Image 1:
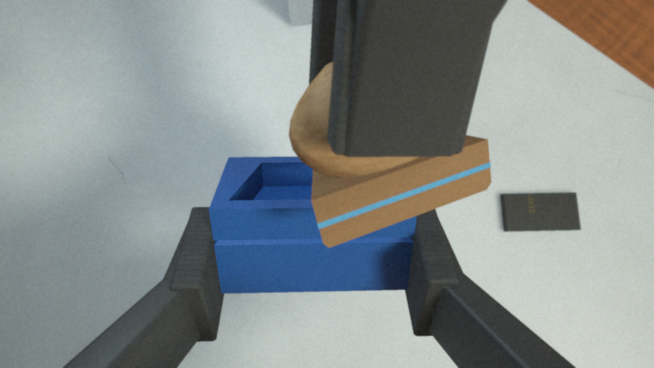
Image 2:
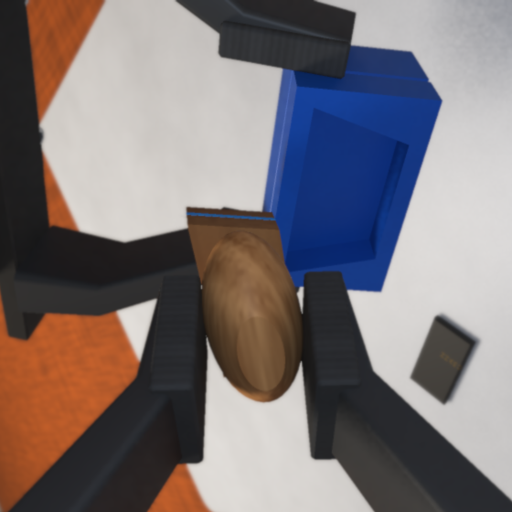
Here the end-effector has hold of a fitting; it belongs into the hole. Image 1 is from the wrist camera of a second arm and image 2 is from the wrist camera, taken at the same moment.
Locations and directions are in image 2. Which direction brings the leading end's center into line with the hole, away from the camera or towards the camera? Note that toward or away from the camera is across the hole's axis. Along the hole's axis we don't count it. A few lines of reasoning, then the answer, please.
Image 2: leading end at [242, 273], hole at [344, 202]
Image 1: leading end at [393, 202], hole at [313, 179]
Let g be the gap along the axis, d the offset away from image 2's camera, and s the offset to the right in image 2
s ≈ -20.9 mm
In image 2 it looks 8.1 mm out along the axis: 0.57 g + 0.81 d + 0.13 s = 8.1
In image 1 it looks -4.5 mm out along the axis: 0.88 g + 0.12 d + 0.46 s = -4.5
Solving: g = 4.4 mm, d = 10.2 mm
Answer: Towards
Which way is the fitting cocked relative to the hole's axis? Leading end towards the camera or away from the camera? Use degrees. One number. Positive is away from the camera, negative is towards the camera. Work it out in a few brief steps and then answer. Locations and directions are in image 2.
If it were straight, the fitting would be seen about 40° from end-on
It's seen about 27° from end-on
Its back end leans 40 - 27 = 13° towards the camera, so its leading end points away from the camera
Answer: 13
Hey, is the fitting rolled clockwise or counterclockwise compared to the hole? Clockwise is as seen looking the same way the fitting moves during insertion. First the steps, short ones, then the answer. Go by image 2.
Across its leading end, its midline runs from [205, 280] to [278, 265]
Matched to the hole, that would run from [205, 271] to [278, 274]
So it's rolled about 15° counterclockwise
Answer: Counterclockwise
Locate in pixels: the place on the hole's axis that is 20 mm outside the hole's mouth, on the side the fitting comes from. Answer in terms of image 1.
[312, 94]
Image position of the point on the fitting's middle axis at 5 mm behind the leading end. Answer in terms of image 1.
[389, 178]
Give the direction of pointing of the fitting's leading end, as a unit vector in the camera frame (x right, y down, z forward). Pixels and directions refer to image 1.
[0.23, 0.88, 0.42]
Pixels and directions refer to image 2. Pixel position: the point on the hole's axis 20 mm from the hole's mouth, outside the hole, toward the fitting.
[361, 270]
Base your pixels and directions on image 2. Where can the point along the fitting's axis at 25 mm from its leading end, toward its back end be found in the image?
[258, 344]
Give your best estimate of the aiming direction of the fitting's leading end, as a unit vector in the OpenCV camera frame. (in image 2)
[-0.13, -0.44, 0.89]
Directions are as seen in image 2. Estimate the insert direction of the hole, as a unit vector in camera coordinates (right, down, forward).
[-0.03, -0.63, 0.78]
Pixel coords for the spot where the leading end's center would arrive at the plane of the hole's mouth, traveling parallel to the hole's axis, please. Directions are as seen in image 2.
[241, 259]
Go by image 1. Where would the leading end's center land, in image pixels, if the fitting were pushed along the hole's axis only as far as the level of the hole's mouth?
[391, 221]
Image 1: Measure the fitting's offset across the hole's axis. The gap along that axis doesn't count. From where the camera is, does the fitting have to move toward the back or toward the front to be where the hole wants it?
back
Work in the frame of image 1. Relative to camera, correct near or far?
Far
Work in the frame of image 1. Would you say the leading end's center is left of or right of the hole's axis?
Right
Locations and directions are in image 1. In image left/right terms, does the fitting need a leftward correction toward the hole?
Yes
